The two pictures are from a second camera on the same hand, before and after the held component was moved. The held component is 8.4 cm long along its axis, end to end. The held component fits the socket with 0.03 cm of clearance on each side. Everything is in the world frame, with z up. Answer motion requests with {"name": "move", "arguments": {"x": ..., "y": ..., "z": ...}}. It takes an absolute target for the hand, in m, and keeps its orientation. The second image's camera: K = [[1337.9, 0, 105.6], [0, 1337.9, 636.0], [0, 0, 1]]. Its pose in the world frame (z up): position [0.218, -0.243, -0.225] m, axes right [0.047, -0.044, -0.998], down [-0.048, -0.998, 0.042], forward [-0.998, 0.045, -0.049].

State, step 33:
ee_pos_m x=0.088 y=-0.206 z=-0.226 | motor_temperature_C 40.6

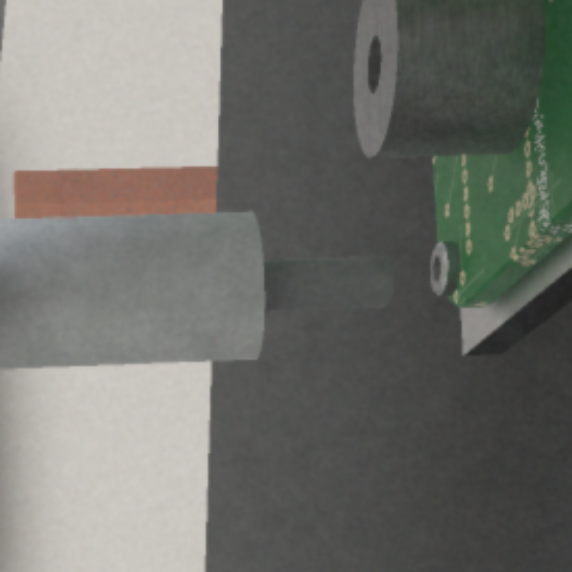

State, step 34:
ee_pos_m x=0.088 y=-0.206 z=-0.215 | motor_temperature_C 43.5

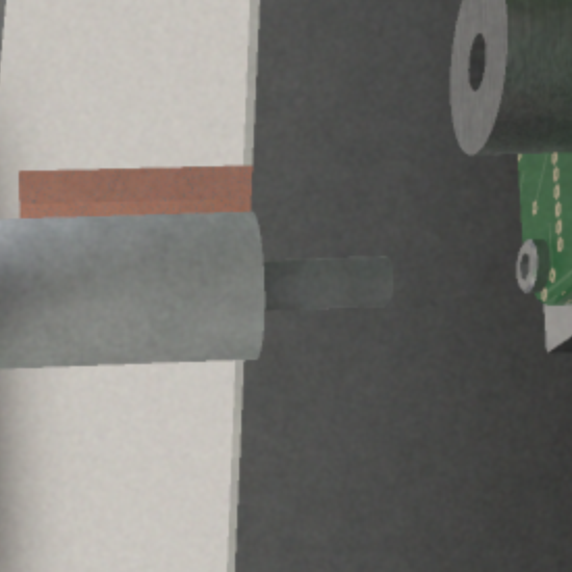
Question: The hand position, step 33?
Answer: x=0.088 y=-0.206 z=-0.226
